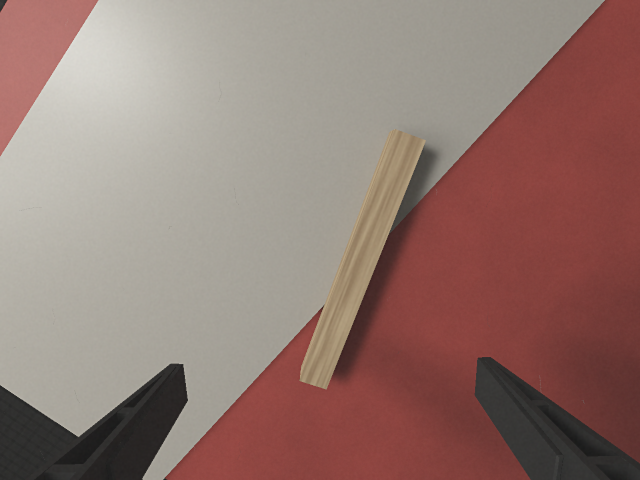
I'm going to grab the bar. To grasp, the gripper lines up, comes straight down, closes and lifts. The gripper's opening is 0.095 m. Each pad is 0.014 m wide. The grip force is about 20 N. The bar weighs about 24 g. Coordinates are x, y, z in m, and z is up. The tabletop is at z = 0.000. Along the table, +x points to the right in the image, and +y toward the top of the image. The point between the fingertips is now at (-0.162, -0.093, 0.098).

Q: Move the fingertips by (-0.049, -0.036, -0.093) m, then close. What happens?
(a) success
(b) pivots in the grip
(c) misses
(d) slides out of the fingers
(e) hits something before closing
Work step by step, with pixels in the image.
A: Open fingertips: (173, 339) and (324, 336)
Their height above the table: 0.005 m
Way in: a finger hits the bar at (325, 354).
Answer: e

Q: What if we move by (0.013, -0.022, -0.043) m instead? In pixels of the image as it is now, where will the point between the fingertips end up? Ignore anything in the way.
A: (354, 365)

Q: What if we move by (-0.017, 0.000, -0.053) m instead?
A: (292, 311)

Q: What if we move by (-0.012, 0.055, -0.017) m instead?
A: (295, 205)

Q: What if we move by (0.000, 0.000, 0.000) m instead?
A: (329, 379)

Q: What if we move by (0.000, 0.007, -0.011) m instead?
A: (329, 341)

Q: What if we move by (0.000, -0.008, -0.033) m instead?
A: (328, 348)

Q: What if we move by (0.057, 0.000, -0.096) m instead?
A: (420, 282)

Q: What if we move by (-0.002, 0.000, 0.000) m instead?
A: (323, 379)
